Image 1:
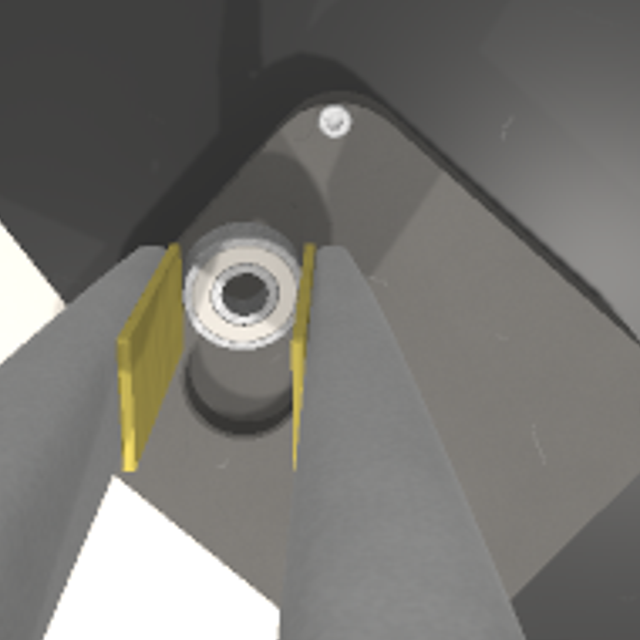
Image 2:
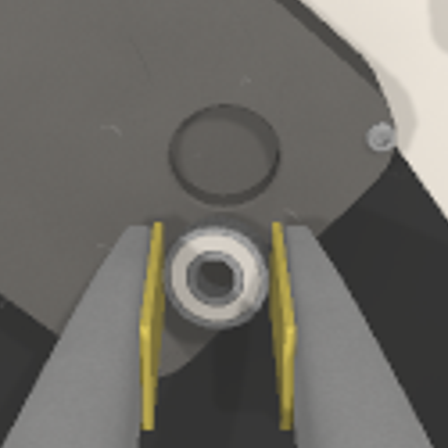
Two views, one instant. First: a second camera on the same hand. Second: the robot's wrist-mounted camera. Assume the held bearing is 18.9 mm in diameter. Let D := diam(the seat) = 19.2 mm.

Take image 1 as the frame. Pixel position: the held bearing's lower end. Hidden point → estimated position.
(242, 278)
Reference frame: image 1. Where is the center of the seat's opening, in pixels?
(242, 381)
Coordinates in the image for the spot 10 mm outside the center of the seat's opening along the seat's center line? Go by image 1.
(235, 404)
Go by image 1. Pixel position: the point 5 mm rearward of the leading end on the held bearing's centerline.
(244, 291)
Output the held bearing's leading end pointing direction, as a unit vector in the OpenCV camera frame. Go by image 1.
[-0.16, -0.32, 0.94]
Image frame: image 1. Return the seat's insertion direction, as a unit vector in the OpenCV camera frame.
[0.01, -0.17, 0.98]
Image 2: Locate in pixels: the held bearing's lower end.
(220, 267)
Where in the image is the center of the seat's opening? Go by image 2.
(224, 159)
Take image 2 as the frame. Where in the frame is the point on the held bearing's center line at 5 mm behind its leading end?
(215, 276)
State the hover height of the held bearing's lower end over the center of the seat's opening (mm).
5
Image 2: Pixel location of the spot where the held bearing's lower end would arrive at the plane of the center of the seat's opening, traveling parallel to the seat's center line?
(220, 254)
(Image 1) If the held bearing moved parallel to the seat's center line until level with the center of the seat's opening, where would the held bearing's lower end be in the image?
(246, 270)
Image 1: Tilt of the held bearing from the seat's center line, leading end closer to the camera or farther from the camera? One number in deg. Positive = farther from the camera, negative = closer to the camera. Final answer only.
-5.2
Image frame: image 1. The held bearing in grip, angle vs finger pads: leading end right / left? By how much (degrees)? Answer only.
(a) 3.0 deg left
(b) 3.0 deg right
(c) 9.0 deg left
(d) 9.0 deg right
c
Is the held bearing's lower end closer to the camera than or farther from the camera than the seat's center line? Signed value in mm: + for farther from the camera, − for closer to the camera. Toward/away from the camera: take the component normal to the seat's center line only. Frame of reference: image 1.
-18
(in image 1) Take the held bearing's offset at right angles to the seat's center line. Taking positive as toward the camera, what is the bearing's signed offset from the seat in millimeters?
+18 mm
